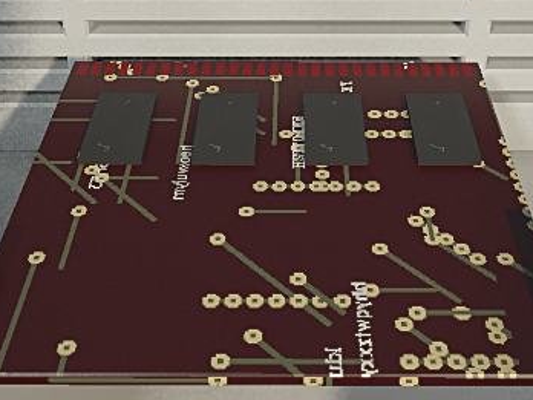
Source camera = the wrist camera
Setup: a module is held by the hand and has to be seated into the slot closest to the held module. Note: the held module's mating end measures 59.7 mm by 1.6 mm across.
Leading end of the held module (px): [276, 65]
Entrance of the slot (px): [276, 29]
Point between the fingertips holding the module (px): [270, 273]
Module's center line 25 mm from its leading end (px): [272, 173]
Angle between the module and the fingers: 1°
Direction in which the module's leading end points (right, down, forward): [0.00, -0.46, 0.89]
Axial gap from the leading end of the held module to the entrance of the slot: 11 mm
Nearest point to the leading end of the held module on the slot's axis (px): [275, 66]
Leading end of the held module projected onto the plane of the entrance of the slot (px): [277, 28]
